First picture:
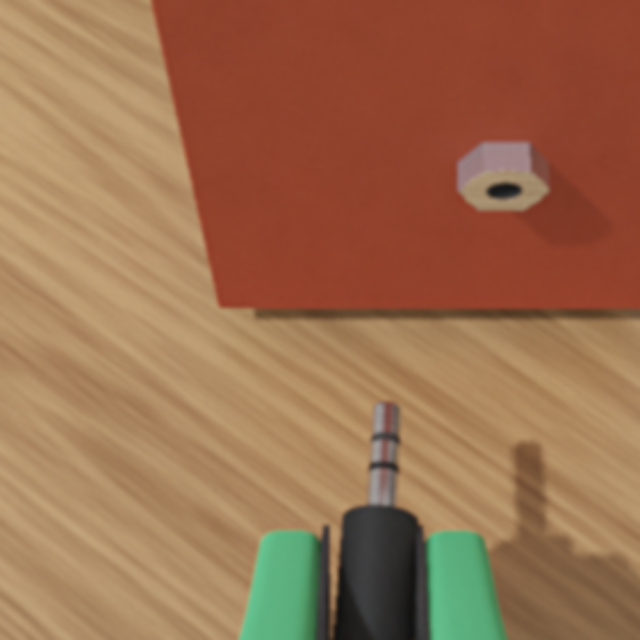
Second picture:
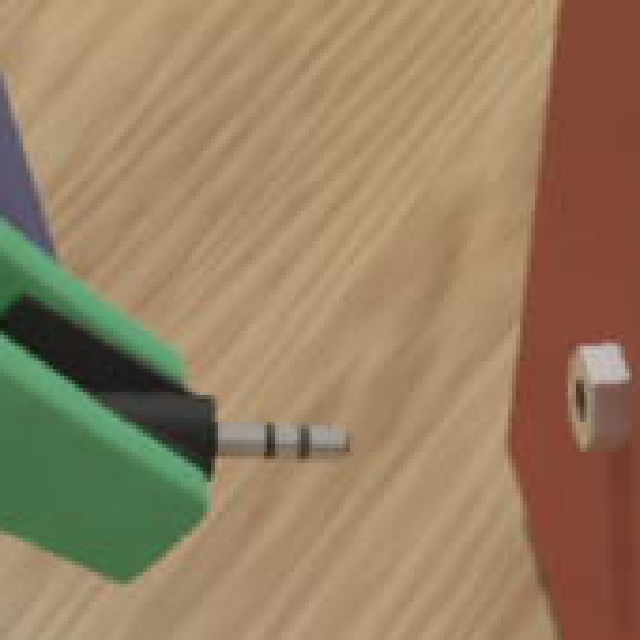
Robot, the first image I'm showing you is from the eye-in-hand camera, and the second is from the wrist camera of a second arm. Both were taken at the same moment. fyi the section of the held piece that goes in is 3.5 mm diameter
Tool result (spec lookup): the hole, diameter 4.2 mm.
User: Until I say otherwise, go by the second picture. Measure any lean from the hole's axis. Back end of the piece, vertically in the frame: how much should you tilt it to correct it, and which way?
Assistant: 7.1°, down
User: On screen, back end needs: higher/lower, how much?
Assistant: Lower, 7.1°
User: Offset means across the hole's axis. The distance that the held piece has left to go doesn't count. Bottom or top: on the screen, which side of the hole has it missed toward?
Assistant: bottom
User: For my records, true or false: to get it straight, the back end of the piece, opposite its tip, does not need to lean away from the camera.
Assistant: False
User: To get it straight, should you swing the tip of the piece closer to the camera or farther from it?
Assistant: closer
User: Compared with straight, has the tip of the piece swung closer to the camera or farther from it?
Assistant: farther
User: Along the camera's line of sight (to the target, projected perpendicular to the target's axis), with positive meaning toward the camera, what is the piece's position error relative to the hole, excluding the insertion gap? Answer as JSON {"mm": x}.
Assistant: {"mm": -20.3}
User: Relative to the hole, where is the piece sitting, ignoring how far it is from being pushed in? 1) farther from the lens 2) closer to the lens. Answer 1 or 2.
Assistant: 1
